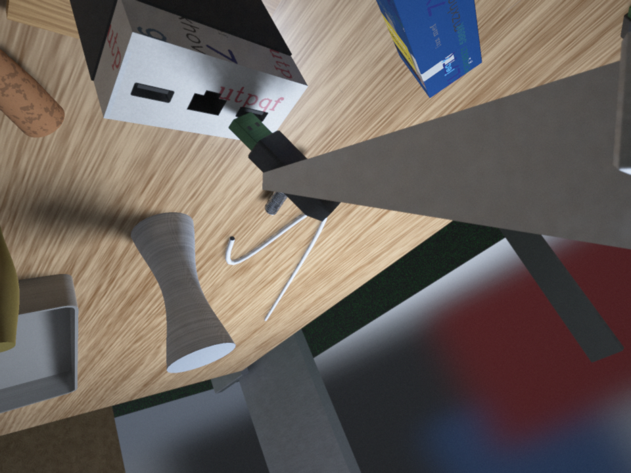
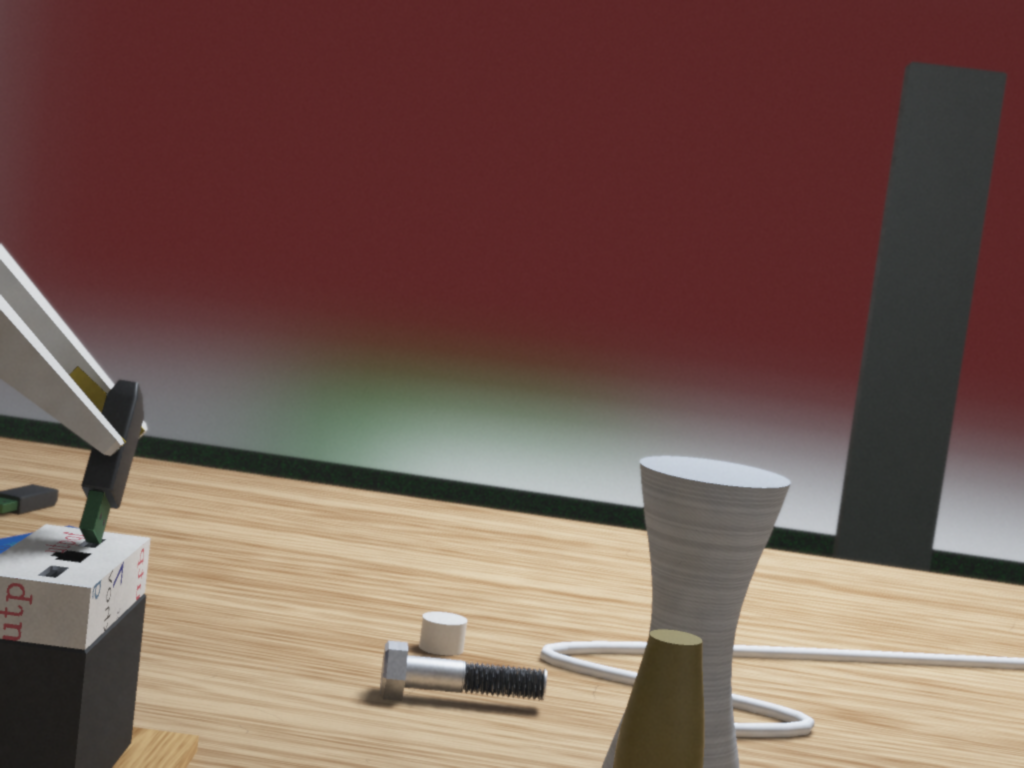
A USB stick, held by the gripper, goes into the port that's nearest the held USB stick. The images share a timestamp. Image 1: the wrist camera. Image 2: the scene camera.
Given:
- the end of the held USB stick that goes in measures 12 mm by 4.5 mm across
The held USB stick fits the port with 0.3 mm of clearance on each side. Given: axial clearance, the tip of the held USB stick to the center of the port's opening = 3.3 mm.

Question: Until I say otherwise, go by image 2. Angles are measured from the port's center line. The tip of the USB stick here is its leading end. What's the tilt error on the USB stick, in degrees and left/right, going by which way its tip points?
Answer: 9.1° left

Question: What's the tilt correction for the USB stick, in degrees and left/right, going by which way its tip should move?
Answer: 9.1° right

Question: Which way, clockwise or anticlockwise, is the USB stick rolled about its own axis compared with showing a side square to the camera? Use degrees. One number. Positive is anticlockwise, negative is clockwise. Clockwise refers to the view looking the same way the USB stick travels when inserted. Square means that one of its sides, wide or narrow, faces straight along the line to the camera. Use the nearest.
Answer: -14.8

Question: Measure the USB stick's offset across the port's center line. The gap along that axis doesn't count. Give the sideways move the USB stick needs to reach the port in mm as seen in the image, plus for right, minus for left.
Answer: +1 mm

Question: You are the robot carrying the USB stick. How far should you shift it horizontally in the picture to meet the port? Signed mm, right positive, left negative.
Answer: +1 mm

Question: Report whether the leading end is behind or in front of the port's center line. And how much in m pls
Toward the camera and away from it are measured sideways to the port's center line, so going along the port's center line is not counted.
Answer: in front, 0.006 m

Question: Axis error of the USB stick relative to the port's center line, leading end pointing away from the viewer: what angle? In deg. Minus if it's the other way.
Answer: -31.1

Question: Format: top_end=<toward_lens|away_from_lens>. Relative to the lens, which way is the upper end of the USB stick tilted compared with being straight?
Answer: top_end=away_from_lens
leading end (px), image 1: (239, 119)
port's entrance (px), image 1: (252, 114)
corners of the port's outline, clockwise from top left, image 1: (241, 106), (269, 112), (262, 122), (234, 116)
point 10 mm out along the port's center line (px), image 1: (261, 133)
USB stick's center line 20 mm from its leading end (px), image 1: (278, 158)
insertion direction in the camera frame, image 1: [-0.40, -0.83, 0.39]
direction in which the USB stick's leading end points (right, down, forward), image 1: [-0.71, -0.71, -0.06]
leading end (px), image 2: (89, 536)
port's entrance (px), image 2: (92, 542)
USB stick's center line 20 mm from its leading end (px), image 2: (107, 473)
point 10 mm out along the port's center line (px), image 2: (95, 509)
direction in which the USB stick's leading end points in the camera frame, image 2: [-0.15, 0.89, -0.43]
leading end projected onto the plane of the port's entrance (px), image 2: (88, 547)
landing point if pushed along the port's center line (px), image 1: (236, 112)

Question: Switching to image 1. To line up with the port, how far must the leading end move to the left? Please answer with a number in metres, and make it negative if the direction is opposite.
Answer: -0.005

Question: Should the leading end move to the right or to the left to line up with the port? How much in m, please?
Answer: right, 0.005 m

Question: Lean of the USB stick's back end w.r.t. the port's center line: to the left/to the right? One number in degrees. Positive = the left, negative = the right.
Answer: -20.5
